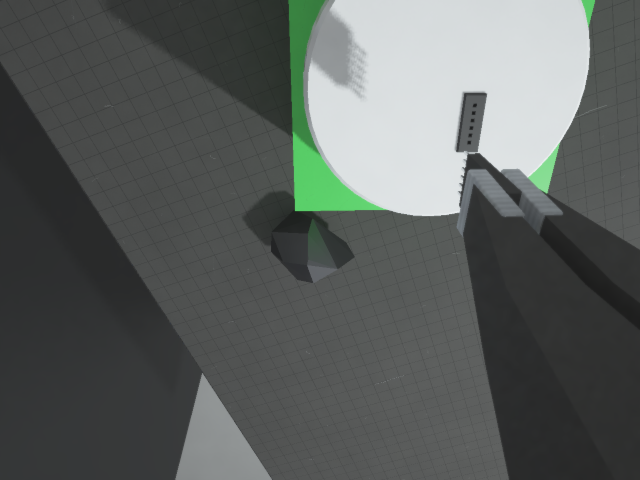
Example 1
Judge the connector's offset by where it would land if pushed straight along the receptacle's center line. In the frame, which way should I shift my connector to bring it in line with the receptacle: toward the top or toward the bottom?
top
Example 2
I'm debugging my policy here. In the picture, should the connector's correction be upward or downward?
Upward
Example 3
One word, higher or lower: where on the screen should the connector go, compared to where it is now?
higher
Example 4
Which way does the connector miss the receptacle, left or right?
left
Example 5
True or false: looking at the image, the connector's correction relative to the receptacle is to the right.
True
